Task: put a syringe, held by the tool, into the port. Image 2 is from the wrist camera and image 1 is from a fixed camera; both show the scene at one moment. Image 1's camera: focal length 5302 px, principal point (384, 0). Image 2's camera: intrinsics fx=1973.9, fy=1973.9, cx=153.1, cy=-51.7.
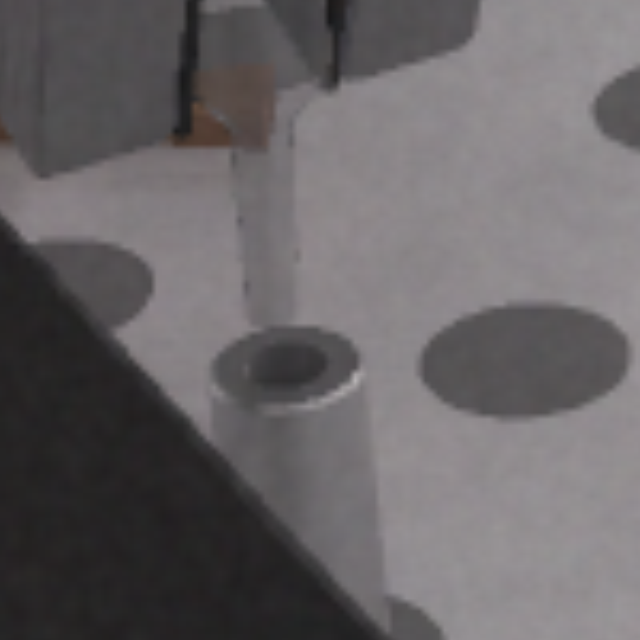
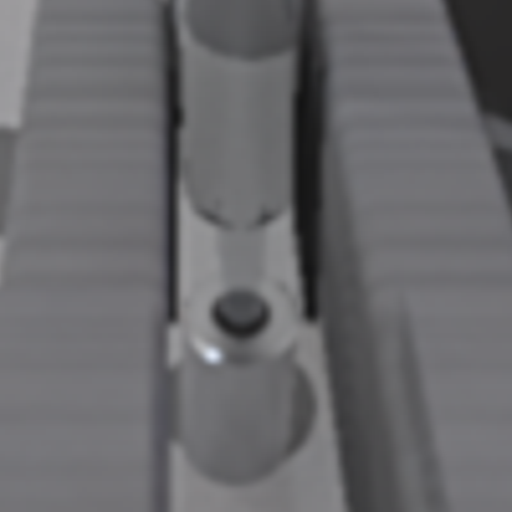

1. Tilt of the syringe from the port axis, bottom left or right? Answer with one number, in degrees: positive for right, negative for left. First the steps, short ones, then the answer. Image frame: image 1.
Bottom at (272, 315)
20 mm back along its center line: (255, 38)
If it were straight, that would be at (244, 42)
The difference has a component of 11.5 px right
At about 16.09 px/mm, that's 11.5 / 16.09 = 0.7 mm
Its upper end leans asin(0.7 / 20) = 2° that way, so its bottom points left
Answer: -2

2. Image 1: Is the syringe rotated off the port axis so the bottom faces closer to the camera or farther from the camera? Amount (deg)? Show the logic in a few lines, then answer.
Bottom at (272, 315)
20 mm back along its center line: (255, 38)
If it were straight, that would be at (244, 42)
The difference has a component of 2.9 px farther from the camera
At about 7.72 px/mm, that's 2.9 / 7.72 = 0.4 mm
Its upper end leans asin(0.4 / 20) = 1° that way, so its bottom points closer to the camera
Answer: 1° closer

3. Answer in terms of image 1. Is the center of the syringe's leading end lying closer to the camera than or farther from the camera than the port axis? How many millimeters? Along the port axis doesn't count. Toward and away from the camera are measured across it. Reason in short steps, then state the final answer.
Image 1: bottom at (272, 315), port at (285, 365)
Image 2: bottom at (242, 307), port at (240, 313)
Let g be the gap along the axis, d the offset away from image 1's camera, and s the offset to the right in image 1
s ≈ -0.5 mm
In image 1 it looks 3.3 mm out along the axis: 0.85 g + 0.53 d = 3.3
In image 2 it looks 0.5 mm out along the axis: 0.58 g - 0.78 d + 0.25 s = 0.5
Solving: g = 3.0 mm, d = 1.4 mm
Answer: 1.4 mm farther

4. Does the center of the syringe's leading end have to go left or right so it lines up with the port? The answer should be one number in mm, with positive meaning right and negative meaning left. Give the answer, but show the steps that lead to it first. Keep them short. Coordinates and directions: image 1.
Bottom at (272, 315), port at (285, 365)
Gap along the axis ≈ 3.0 mm
Pushed straight in, it lands at (276, 354)
Its miss has a component of 8.0 px left
Scale that way ≈ 15.61 px/mm
Offset = 8.0 / 15.61 = 0.5 mm
Answer: 0.5

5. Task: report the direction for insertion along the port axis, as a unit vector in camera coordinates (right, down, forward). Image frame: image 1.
[0.08, 0.88, 0.48]

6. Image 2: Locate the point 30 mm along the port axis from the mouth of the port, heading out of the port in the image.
(253, 87)

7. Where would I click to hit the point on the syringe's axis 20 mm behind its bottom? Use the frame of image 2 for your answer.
(239, 160)

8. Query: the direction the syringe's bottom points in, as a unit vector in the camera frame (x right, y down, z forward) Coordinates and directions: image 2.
[0.04, 0.71, 0.70]

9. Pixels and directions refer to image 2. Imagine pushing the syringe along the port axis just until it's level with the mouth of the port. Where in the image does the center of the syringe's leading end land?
(240, 327)

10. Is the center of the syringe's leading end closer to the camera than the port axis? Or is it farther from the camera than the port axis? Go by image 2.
closer

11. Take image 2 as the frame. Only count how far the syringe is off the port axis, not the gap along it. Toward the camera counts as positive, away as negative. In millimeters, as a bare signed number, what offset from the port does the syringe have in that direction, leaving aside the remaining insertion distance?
1.5

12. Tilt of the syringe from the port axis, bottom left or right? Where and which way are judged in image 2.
right

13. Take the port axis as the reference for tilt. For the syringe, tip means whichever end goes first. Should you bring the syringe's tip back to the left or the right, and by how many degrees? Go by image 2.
The left, 2°
